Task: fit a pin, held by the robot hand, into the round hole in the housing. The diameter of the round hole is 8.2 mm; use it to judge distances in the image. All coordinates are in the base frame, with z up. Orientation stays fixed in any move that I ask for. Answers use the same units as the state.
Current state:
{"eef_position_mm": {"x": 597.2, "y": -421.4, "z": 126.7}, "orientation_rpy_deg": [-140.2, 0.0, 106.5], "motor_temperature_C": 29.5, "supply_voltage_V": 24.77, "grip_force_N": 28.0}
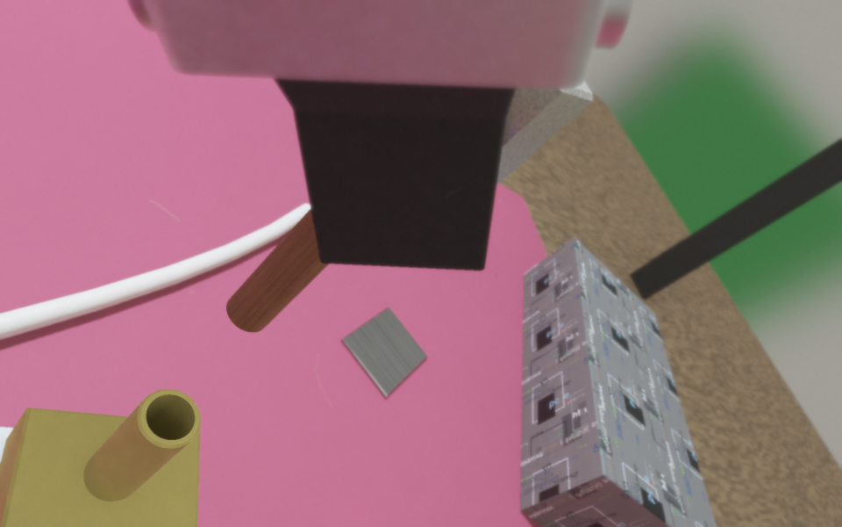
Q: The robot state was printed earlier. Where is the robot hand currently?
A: {"x": 597.2, "y": -421.4, "z": 126.7}
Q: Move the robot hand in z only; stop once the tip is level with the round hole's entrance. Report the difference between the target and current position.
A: {"x": 0.0, "y": 0.0, "z": -22.1}
